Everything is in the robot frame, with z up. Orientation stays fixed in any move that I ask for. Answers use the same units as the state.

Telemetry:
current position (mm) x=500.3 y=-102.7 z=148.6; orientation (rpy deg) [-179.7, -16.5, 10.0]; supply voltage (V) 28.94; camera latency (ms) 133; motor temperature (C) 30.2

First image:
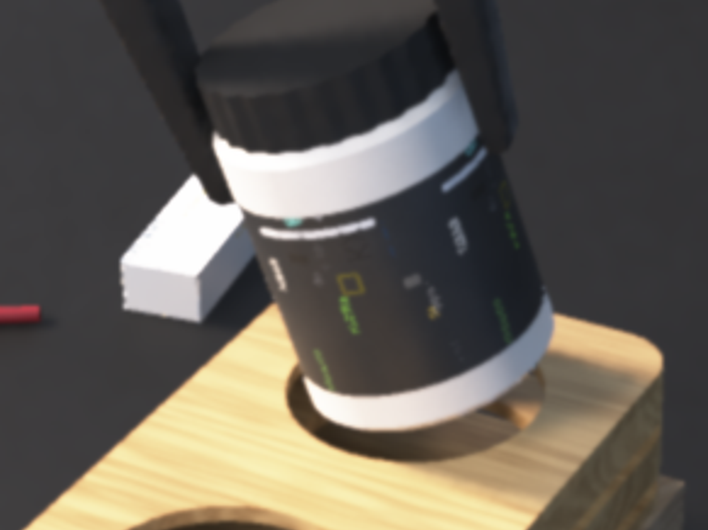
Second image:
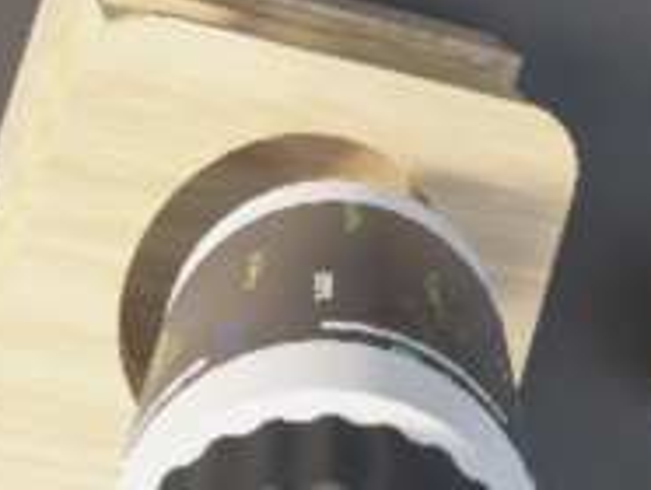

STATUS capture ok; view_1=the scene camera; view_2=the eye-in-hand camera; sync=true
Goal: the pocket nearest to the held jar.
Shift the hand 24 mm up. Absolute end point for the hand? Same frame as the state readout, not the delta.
x=500.3 y=-102.7 z=172.6
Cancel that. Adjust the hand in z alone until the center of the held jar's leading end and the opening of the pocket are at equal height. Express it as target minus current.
x=0.0 y=0.0 z=-8.1
